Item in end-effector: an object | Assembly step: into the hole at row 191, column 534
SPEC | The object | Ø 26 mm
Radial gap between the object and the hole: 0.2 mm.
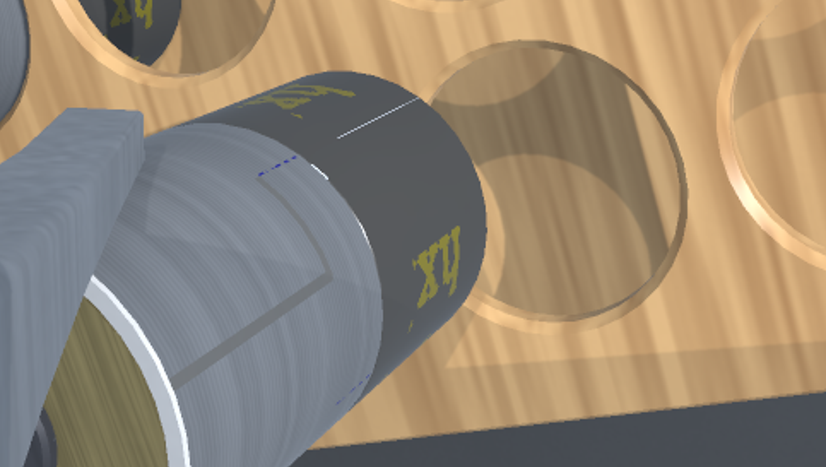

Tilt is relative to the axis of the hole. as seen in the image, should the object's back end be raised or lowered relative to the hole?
it should be lowered.

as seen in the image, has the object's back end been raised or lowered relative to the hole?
it's been raised.

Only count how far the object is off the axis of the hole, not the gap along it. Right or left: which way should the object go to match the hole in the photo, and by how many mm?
Right, 14.2 mm
